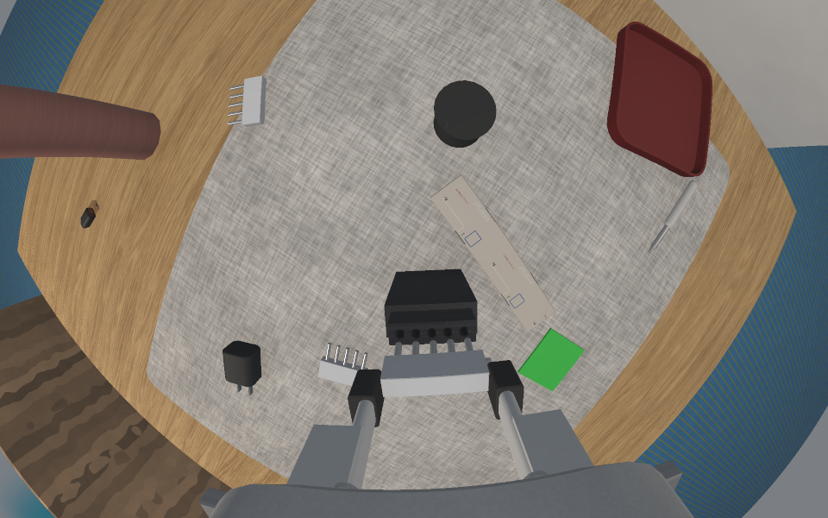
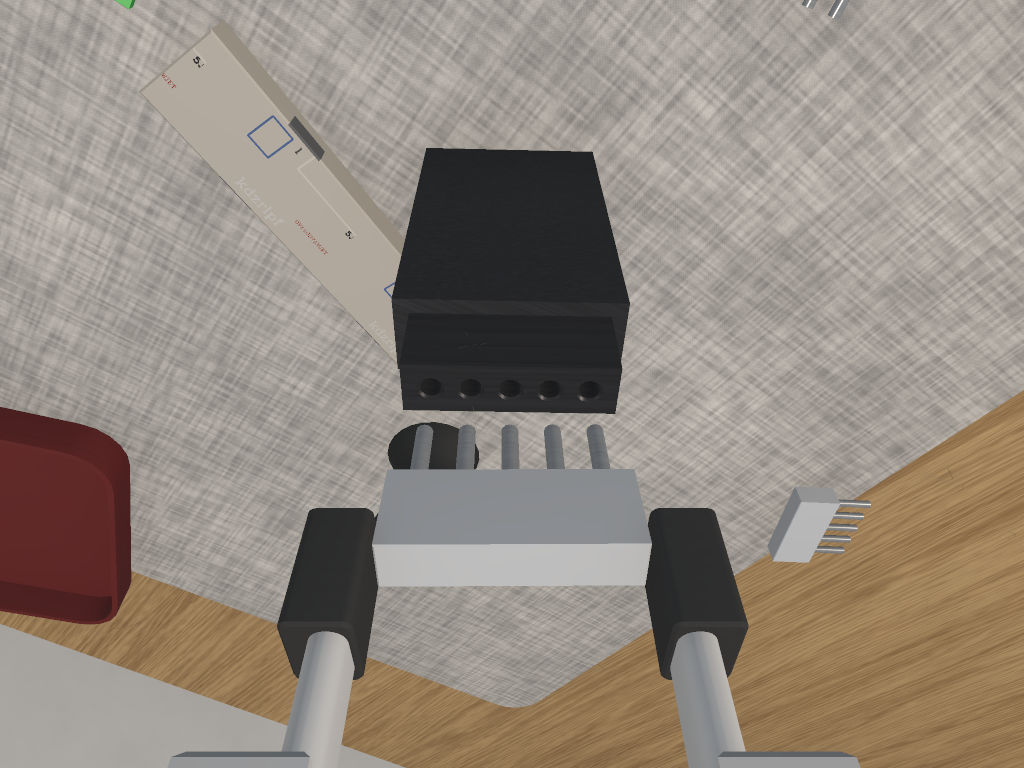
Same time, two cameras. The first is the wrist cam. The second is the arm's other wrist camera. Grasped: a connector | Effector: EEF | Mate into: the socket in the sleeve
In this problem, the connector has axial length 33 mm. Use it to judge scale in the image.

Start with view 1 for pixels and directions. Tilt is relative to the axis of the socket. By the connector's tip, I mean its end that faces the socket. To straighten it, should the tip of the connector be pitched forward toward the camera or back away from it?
The tip should be pitched back away from the camera.
